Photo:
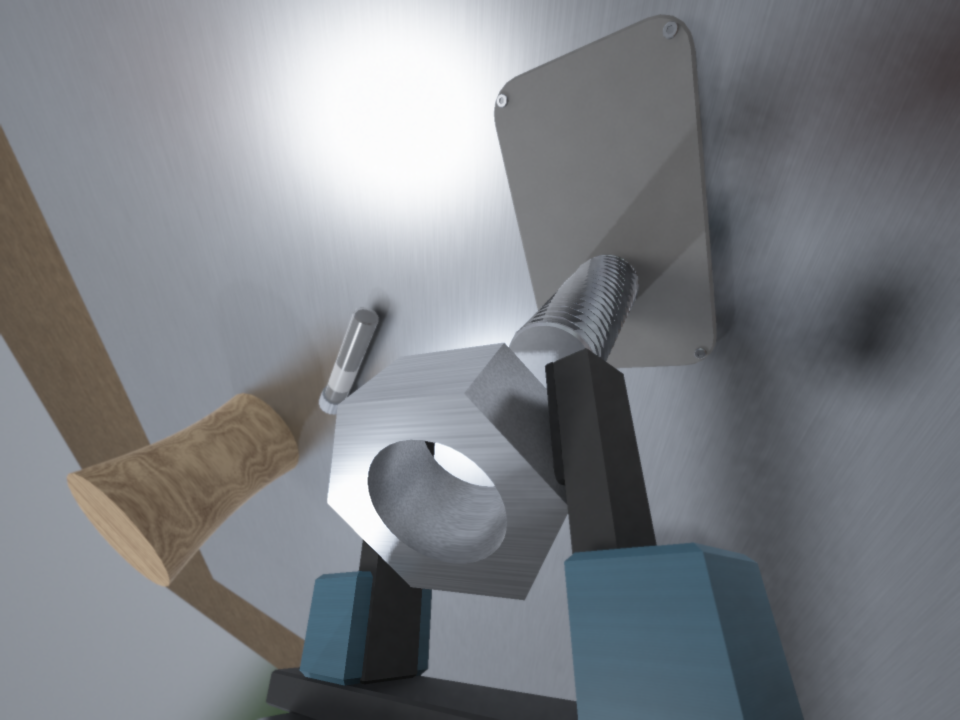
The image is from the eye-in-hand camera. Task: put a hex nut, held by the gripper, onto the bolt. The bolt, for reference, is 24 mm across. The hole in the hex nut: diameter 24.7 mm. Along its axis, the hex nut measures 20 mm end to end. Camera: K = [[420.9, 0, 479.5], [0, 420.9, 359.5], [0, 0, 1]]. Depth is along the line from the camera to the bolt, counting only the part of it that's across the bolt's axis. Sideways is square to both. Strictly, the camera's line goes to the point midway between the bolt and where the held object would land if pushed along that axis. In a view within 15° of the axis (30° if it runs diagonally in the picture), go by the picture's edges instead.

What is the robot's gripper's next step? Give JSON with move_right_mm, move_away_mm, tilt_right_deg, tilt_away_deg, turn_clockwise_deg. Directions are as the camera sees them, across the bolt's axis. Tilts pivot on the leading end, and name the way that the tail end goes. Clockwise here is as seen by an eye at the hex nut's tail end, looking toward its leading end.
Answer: {"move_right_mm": 3.8, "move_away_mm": -5.4, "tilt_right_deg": -4, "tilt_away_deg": 8, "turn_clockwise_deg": 0}
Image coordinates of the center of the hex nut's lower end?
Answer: (475, 436)
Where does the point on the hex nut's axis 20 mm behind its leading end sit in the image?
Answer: (434, 503)
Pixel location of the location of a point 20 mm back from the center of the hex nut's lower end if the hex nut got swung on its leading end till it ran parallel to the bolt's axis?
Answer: (421, 506)
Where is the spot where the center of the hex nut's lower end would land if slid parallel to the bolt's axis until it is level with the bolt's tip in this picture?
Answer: (526, 371)
